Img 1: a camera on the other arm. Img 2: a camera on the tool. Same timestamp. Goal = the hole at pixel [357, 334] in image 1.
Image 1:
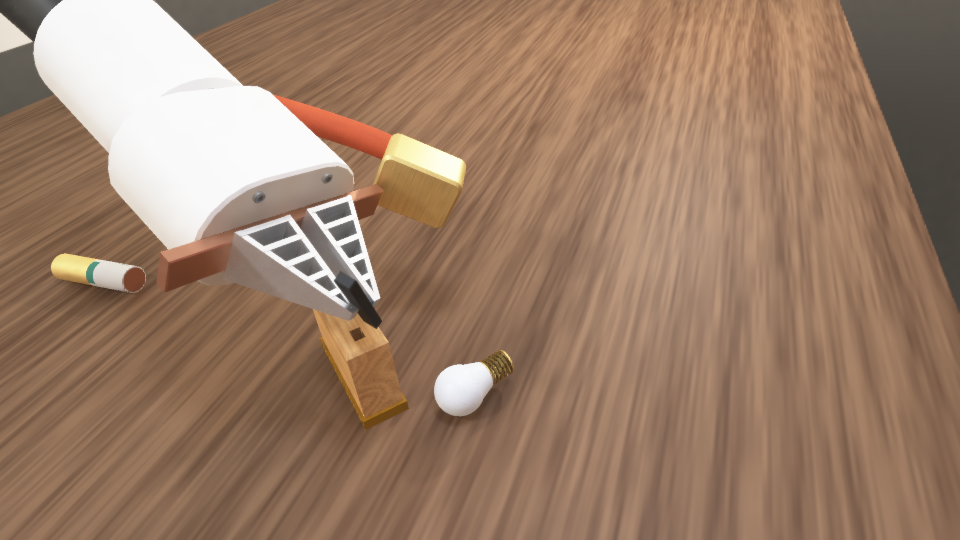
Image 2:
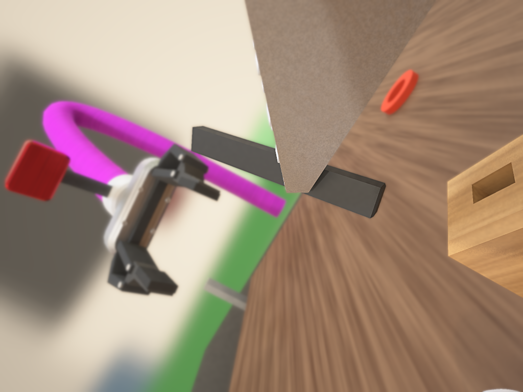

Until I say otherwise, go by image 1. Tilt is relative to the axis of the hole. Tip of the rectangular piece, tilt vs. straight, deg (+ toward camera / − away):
-31°

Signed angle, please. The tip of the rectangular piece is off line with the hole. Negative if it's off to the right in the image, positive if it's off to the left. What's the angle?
-7°

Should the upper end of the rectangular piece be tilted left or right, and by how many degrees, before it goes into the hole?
Right, 7 degrees

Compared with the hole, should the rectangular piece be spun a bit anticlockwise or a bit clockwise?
clockwise

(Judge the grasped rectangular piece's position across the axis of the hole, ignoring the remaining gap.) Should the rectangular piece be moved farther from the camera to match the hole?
Yes

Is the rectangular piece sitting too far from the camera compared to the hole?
No

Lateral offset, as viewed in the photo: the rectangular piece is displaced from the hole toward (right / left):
Right
